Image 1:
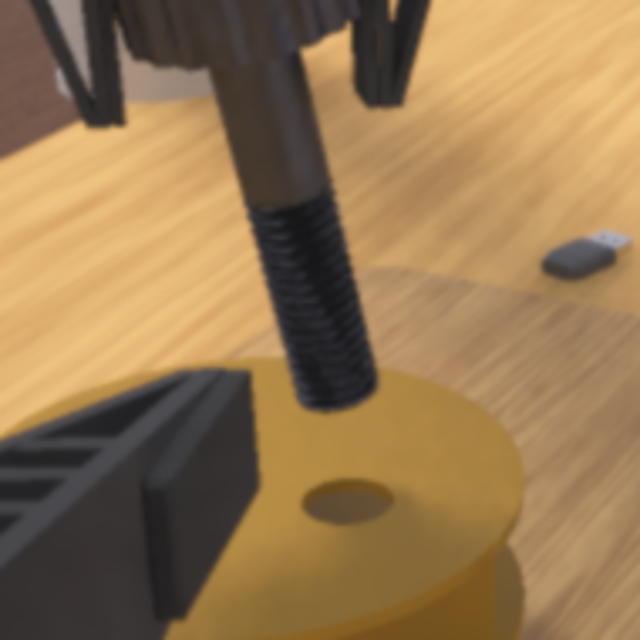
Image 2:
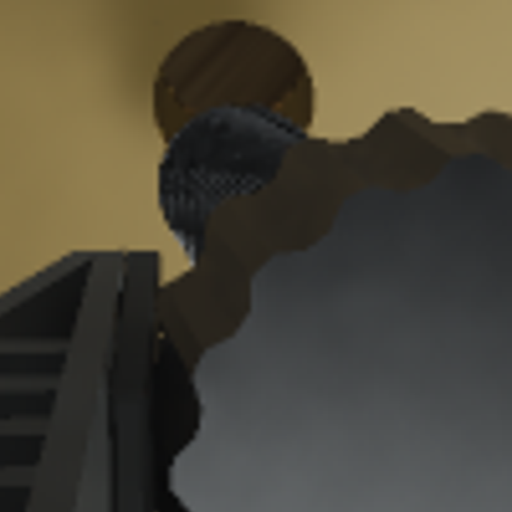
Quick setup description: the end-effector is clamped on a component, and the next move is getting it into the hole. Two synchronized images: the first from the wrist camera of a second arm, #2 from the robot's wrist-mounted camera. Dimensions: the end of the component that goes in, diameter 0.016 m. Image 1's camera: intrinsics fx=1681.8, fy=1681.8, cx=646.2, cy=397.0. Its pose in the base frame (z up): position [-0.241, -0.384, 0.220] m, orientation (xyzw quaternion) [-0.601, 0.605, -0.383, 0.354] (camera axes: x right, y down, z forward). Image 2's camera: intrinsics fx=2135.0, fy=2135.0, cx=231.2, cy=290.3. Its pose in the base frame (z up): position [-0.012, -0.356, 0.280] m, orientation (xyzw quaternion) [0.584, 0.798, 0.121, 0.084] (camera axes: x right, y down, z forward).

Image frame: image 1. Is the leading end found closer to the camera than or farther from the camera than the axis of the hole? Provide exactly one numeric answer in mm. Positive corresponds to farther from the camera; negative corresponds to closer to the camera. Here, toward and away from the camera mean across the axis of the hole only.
3.3

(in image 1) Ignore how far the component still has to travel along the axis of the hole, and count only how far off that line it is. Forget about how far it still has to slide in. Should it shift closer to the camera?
Yes

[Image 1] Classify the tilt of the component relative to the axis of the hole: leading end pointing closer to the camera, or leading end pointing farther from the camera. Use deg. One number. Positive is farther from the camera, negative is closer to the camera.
4

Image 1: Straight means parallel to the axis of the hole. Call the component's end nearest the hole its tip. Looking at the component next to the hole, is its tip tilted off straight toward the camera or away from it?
Its tip is tilted off away from the camera.

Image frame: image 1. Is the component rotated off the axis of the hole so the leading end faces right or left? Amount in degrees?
9° right

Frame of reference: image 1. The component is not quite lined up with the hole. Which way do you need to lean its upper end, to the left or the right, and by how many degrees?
To the right, 9°

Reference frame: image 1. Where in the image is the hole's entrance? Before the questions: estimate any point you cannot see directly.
(347, 500)

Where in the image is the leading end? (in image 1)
(338, 391)

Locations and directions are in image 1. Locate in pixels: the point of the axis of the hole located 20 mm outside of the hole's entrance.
(342, 406)

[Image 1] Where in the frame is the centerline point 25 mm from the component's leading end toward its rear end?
(308, 272)

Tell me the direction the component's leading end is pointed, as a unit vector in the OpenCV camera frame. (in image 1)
[0.11, 0.84, 0.53]

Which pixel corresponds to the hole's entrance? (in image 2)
(233, 101)

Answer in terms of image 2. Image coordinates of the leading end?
(235, 181)

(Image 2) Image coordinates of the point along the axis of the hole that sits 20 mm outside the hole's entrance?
(235, 144)

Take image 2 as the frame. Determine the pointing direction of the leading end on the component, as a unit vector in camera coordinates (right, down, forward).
[-0.18, -0.25, 0.95]

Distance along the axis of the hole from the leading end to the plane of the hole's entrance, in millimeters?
21.3 mm

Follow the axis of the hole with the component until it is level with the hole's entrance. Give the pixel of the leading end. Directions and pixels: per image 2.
(233, 132)

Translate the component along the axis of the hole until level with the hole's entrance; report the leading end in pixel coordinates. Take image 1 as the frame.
(344, 492)

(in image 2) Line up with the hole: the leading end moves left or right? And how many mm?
0.0 mm
